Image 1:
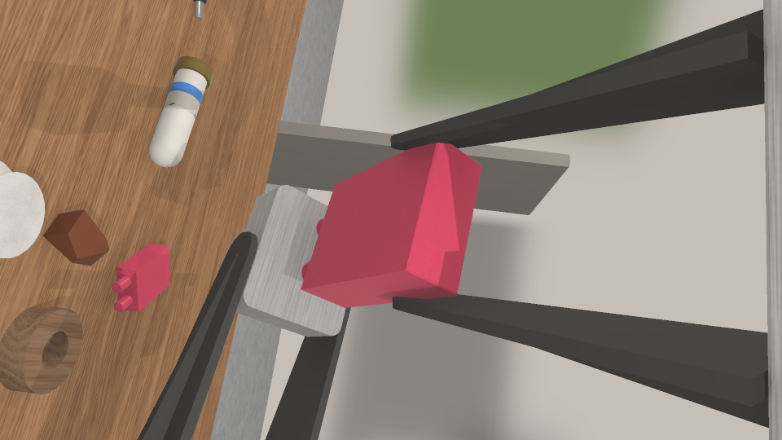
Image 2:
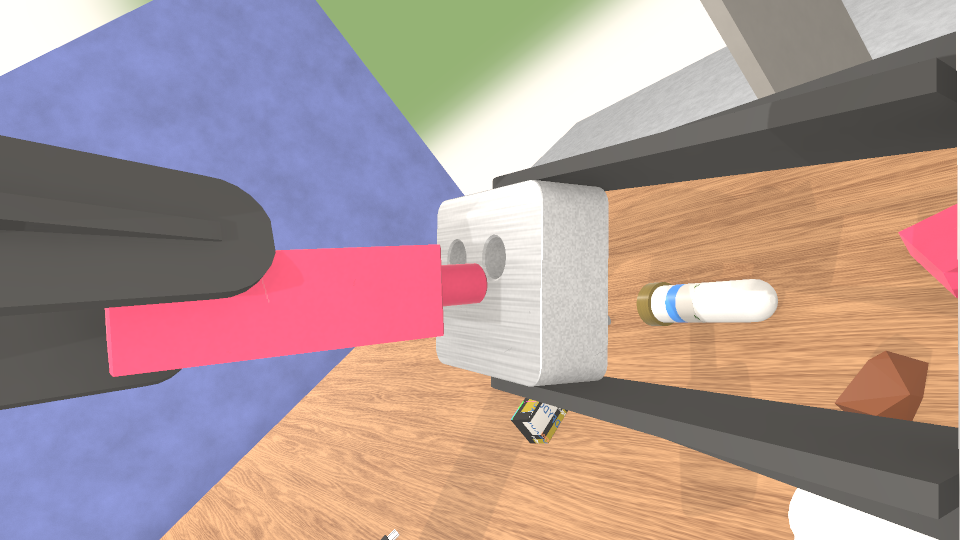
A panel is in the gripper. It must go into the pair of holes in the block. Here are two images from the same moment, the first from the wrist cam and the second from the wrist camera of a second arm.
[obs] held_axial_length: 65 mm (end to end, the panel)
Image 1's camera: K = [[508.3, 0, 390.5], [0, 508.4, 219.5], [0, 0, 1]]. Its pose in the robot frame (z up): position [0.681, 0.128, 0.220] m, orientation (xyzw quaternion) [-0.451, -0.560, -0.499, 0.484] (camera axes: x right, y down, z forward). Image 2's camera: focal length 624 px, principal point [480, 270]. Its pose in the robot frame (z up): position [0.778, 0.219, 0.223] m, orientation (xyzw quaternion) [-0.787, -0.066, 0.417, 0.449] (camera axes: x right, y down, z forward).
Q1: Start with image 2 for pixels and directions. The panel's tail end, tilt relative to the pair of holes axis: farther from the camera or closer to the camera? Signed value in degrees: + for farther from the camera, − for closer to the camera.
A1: -2
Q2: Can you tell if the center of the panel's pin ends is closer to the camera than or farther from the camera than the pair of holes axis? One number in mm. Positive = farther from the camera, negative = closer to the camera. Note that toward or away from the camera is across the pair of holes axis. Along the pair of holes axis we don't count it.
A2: -0.4
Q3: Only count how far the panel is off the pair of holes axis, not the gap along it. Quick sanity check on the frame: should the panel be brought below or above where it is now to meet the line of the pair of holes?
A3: Above
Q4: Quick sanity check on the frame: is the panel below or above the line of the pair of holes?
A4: Below
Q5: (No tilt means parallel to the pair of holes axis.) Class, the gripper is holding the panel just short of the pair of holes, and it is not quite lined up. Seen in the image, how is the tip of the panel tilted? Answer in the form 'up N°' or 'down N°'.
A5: up 4°
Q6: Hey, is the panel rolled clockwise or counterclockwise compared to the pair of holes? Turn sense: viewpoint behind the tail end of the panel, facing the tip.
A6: clockwise
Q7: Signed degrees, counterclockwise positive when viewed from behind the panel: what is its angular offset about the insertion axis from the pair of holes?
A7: -2
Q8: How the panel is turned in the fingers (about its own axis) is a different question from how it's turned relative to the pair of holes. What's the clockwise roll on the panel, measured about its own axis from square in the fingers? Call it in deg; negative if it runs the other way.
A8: 26
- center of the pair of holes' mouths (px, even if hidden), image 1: [324, 257]
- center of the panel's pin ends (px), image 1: [318, 251]
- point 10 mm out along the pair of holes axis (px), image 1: [340, 253]
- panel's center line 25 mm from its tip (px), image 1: [358, 239]
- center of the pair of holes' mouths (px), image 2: [474, 259]
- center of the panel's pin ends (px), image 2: [458, 281]
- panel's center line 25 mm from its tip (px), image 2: [346, 289]
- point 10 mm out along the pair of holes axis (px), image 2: [432, 257]
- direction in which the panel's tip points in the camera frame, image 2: [0.85, -0.05, 0.52]
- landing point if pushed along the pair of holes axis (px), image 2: [474, 281]
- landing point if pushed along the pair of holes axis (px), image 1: [312, 252]
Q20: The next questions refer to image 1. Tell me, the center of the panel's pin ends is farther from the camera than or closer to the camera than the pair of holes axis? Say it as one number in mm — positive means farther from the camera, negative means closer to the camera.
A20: -4.3
